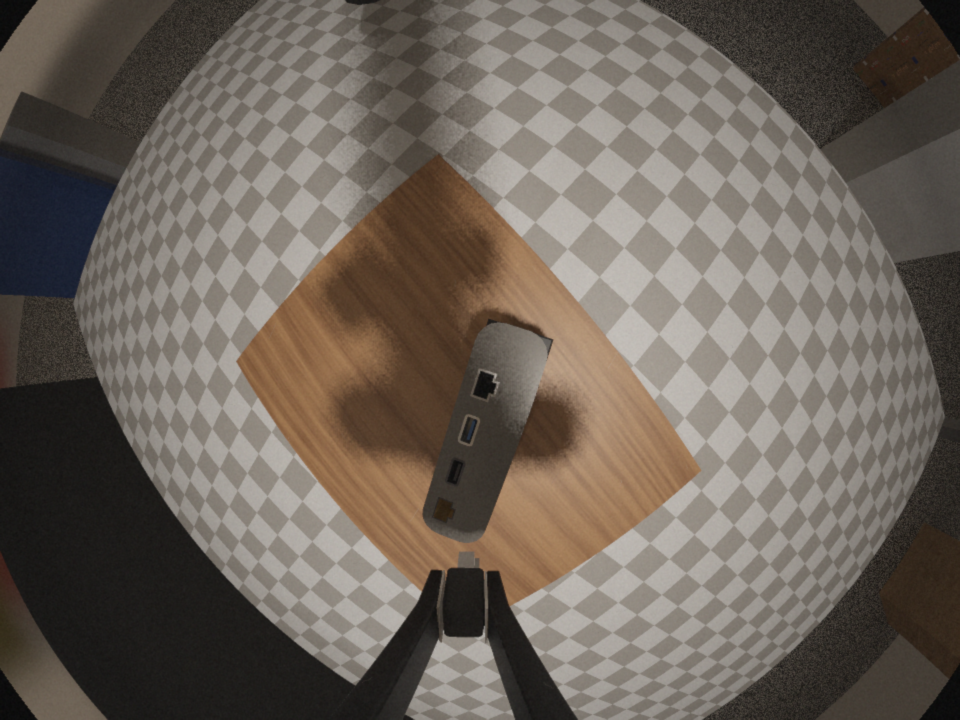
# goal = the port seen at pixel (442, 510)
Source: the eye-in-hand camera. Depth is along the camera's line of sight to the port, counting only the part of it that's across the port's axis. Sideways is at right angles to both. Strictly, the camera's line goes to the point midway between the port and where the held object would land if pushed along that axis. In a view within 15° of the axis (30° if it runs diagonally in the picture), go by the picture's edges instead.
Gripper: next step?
Tilt the held plug's rear end 8° left and 6° away from the camera, pivoting on its tip. Twist it 18° clockwise, as seen from its rear end. Shift the held plug 0.021 m left and 0.002 m towards the camera. Then guide it straight in.
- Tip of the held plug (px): (466, 562)
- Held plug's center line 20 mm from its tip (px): (465, 588)
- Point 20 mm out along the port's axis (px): (431, 528)
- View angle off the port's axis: 30°
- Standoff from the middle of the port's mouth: 0.030 m
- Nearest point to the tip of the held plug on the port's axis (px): (424, 538)
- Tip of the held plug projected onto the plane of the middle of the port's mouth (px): (478, 530)
